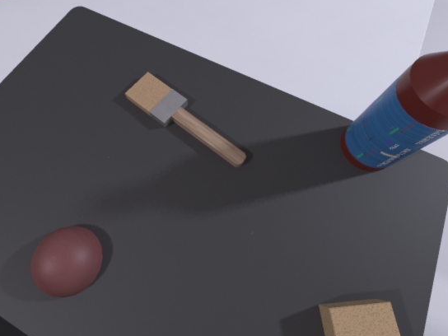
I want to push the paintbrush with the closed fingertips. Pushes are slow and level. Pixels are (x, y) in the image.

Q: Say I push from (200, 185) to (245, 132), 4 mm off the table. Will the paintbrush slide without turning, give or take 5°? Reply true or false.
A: false
